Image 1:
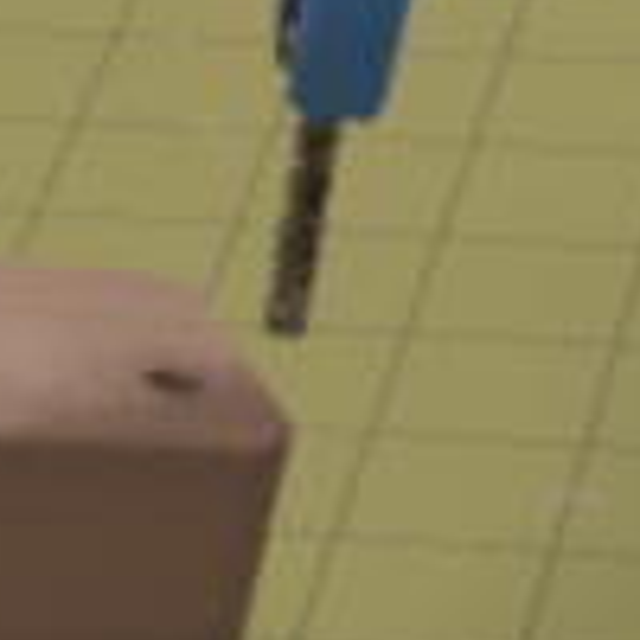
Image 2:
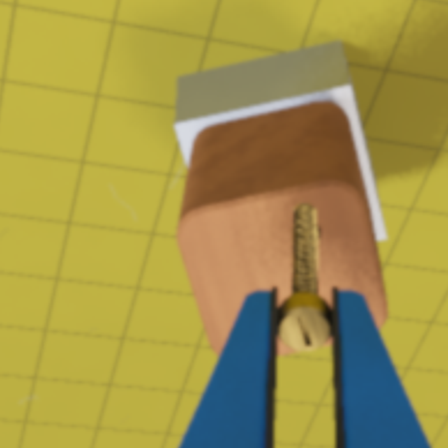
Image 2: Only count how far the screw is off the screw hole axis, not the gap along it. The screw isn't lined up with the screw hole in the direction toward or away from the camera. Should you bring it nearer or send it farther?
Farther

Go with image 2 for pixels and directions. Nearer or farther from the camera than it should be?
nearer

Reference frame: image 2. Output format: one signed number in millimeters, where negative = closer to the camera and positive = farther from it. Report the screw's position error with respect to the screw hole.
-8.0

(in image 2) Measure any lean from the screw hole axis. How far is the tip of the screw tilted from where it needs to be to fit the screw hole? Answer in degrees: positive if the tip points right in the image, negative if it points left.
+2°

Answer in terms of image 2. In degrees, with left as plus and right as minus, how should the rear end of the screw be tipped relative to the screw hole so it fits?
-2°

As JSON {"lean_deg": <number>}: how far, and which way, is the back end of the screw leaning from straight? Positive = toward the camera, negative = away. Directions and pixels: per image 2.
{"lean_deg": -3}

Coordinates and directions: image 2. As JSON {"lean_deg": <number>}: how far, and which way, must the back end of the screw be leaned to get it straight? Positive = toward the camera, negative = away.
{"lean_deg": 3}

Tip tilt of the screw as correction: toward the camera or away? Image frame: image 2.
As correction, the tip should be tilted 3° away from the camera.
